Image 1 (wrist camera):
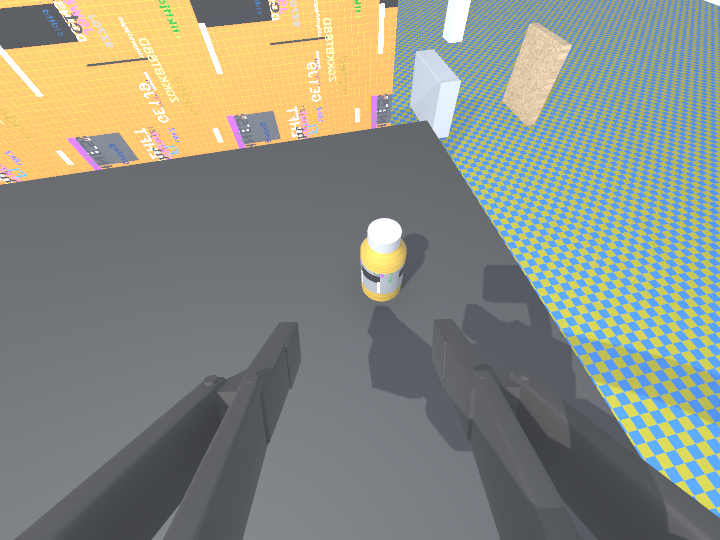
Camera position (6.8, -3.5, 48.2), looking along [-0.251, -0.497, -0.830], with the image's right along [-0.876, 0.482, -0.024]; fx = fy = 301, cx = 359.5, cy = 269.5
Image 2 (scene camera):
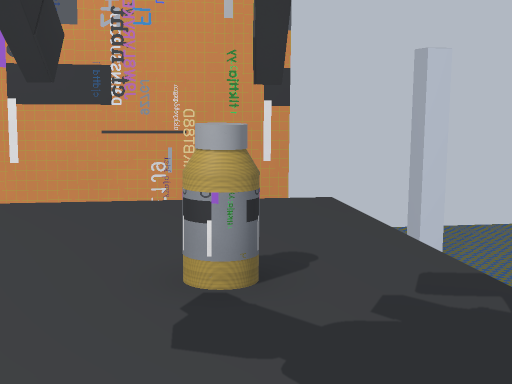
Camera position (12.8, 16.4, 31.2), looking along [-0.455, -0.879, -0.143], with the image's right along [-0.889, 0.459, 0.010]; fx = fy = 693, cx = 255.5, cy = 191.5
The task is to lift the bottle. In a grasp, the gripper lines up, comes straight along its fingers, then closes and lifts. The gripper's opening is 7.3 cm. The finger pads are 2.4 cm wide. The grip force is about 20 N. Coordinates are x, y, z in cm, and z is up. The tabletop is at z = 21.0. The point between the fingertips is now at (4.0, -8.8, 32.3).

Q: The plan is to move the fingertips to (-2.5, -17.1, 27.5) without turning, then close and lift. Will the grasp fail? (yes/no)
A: no
